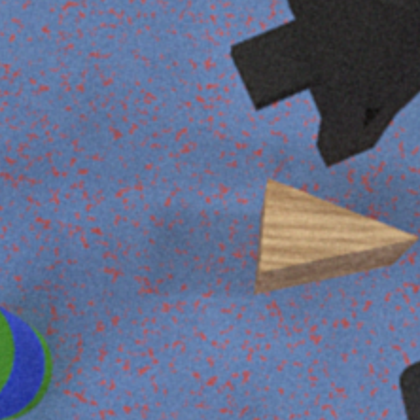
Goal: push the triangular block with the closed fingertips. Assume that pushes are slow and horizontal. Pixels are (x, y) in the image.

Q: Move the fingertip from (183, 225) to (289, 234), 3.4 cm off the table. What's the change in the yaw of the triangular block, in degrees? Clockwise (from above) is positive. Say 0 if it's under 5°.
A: 0
